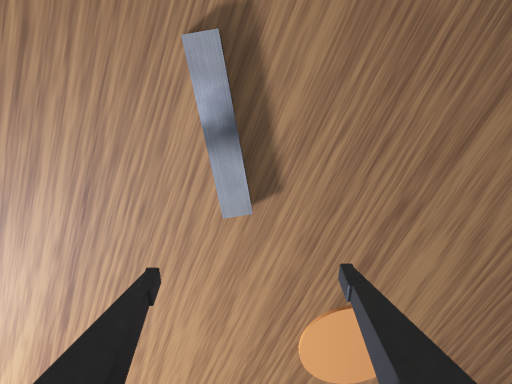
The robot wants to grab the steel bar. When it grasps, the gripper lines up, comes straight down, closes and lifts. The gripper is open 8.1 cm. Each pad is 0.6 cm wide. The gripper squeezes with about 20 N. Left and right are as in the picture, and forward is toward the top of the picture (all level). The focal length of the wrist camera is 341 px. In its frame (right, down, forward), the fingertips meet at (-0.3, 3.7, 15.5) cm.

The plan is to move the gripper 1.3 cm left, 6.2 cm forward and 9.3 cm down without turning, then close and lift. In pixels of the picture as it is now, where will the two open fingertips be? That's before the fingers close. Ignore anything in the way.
(162, 99) and (292, 98)

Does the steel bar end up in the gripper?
Yes
